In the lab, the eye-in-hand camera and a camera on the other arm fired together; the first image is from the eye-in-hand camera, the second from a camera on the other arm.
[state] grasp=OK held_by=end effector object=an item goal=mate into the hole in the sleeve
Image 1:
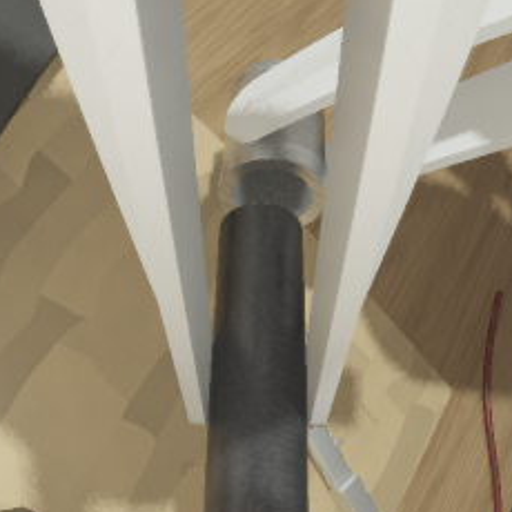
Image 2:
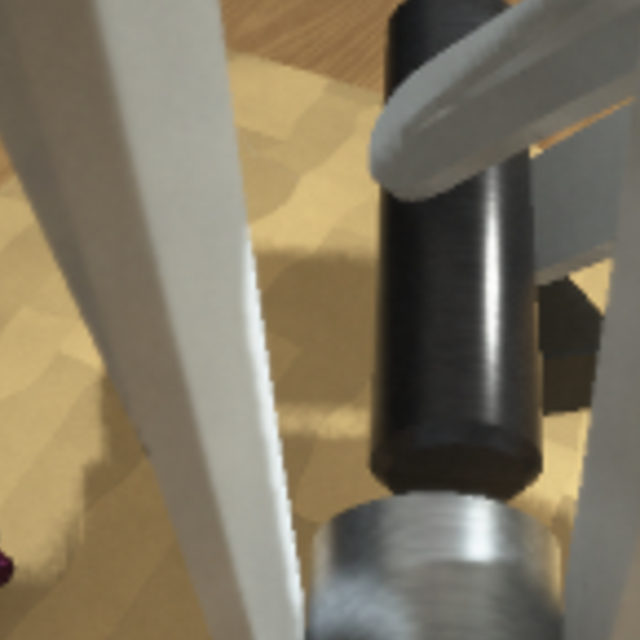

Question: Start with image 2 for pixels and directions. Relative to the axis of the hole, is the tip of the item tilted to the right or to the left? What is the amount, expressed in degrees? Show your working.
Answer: Tip at [456, 479]
50 mm back along its center line: [455, 167]
If it were straight, that would be at [459, 178]
The difference has a component of 4.3 px to the left
At about 7.31 px/mm, that's 4.3 / 7.31 = 0.6 mm
Its rear end leans asin(0.6 / 50) = 1° that way, so its tip points to the right
So: Right, 1°
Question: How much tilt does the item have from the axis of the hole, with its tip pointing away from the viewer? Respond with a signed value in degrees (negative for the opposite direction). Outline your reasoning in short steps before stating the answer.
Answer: Tip at [456, 479]
50 mm back along its center line: [455, 167]
If it were straight, that would be at [459, 178]
The difference has a component of 10.9 px toward the viewer
At about 4.98 px/mm, that's 10.9 / 4.98 = 2.2 mm
Its rear end leans asin(2.2 / 50) = 3° that way, so its tip points away from the viewer
So: 3
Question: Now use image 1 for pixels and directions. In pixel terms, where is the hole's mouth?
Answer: [272, 197]
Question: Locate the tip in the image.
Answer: [261, 225]
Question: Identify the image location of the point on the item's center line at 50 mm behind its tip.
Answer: [258, 407]
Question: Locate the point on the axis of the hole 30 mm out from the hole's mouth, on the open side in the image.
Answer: [266, 290]
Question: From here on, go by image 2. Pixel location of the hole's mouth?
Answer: [435, 556]
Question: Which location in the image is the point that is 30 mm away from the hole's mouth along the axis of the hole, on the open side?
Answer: [439, 345]
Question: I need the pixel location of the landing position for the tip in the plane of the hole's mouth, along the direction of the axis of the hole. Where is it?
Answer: [455, 561]
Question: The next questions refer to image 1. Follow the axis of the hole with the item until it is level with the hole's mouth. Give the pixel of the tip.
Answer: [263, 194]
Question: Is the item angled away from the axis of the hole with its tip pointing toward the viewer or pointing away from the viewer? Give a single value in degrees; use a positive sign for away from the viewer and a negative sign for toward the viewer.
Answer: 1
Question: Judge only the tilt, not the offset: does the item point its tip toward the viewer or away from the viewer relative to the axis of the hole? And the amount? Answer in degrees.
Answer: Away, 1°
